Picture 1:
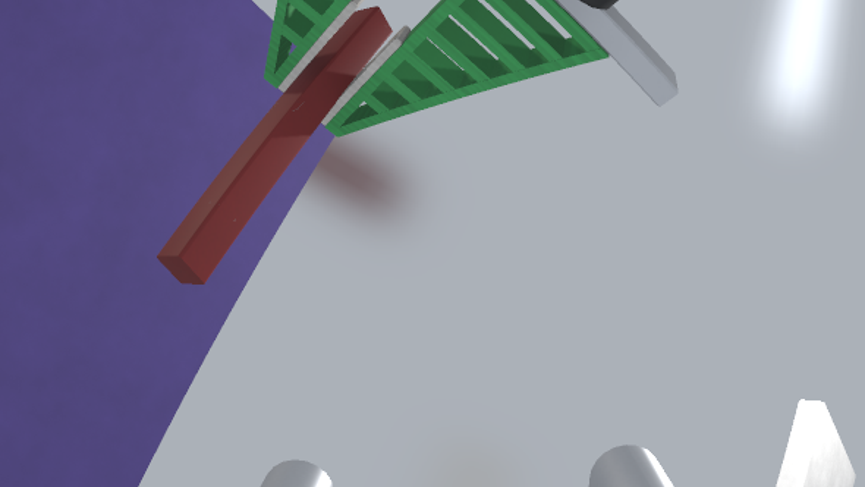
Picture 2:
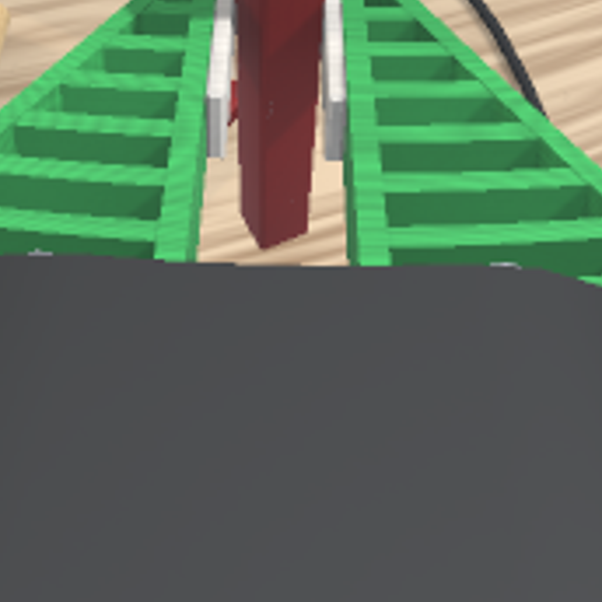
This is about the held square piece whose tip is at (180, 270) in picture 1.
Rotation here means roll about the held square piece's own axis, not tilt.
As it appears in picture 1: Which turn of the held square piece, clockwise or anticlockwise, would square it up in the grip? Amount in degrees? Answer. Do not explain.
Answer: anticlockwise, 27 degrees
